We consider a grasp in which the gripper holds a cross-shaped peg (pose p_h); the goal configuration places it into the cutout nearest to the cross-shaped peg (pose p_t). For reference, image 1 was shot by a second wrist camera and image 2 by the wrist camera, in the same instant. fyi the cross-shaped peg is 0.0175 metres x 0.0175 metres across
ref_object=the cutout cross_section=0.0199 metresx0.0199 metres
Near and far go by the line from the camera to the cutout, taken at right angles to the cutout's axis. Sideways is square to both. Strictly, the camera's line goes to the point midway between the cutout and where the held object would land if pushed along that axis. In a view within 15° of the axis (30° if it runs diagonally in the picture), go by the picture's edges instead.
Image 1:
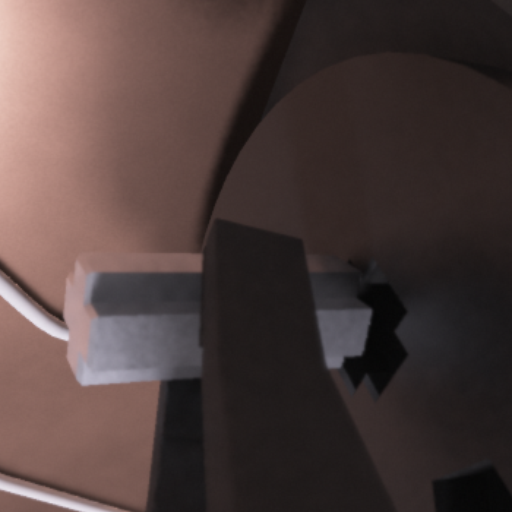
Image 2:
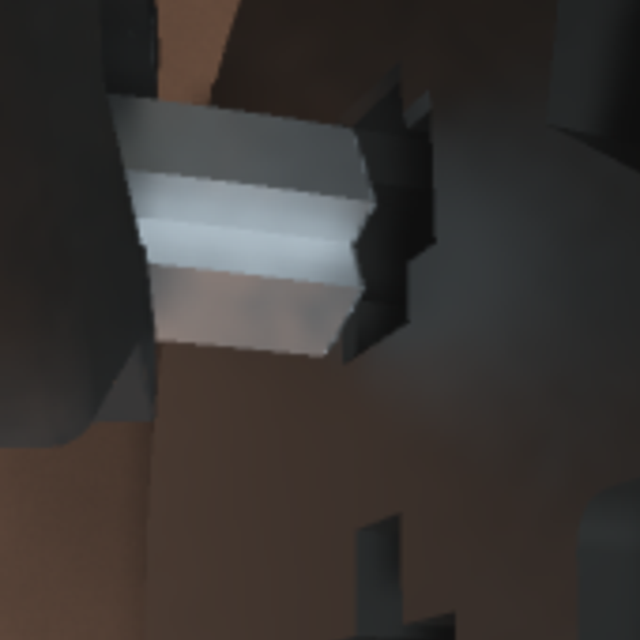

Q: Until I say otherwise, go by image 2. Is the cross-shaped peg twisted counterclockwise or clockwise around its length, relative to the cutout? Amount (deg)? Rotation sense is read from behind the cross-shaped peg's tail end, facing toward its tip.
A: counterclockwise, 24°

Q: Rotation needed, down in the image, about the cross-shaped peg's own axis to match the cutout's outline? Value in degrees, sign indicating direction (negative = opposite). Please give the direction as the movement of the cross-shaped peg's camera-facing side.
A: +24

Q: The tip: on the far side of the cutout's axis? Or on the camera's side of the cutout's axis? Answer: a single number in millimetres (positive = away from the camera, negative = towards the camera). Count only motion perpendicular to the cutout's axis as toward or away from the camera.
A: +4

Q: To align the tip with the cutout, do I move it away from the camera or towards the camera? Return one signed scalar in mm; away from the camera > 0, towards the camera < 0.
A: -4

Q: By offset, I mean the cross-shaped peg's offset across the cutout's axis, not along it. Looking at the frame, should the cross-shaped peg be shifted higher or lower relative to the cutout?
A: Higher

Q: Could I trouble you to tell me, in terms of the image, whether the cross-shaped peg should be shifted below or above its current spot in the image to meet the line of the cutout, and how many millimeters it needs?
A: Above, 3 mm

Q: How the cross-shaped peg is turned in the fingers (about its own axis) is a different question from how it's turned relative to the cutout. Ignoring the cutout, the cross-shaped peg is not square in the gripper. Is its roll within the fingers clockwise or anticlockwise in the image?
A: Anticlockwise

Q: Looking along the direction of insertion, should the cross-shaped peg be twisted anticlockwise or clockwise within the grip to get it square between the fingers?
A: clockwise

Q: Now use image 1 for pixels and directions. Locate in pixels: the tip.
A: (341, 310)

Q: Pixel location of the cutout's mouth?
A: (361, 328)

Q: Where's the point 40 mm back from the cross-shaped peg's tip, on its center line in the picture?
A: (116, 317)

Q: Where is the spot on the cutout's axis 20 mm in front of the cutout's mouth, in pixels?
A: (256, 332)

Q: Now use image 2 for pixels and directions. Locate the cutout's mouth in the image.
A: (371, 214)

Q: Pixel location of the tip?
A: (331, 242)

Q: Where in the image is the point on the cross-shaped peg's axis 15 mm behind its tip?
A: (149, 219)

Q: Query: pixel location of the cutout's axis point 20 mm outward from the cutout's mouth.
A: (120, 181)

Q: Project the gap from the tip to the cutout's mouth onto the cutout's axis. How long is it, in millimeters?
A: 1 mm

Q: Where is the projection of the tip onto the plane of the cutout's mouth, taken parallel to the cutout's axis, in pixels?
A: (346, 244)

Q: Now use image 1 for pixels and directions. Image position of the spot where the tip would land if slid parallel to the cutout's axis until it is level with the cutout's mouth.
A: (347, 310)

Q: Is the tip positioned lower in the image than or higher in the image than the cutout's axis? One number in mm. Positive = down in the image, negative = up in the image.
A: -3

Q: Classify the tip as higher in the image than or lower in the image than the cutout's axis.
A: higher
